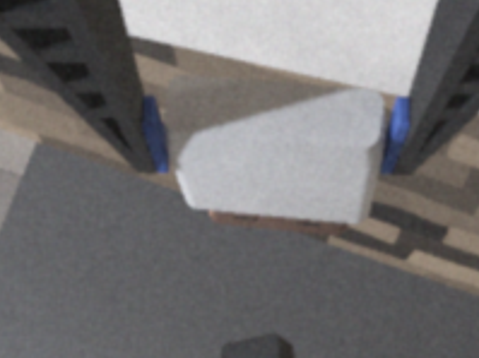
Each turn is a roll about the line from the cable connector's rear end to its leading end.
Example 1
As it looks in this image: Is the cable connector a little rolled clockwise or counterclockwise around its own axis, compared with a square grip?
clockwise

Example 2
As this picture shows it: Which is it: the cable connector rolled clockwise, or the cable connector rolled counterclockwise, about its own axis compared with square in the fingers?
clockwise
